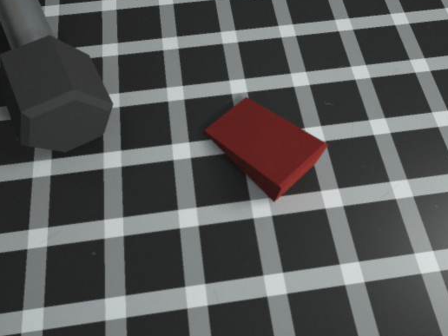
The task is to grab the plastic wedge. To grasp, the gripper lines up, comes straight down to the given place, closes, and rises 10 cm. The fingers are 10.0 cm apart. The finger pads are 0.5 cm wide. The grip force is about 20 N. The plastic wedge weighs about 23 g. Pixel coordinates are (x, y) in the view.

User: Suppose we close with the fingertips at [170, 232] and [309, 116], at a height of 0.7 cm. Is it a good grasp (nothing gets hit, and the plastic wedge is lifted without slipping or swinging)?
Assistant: Yes.
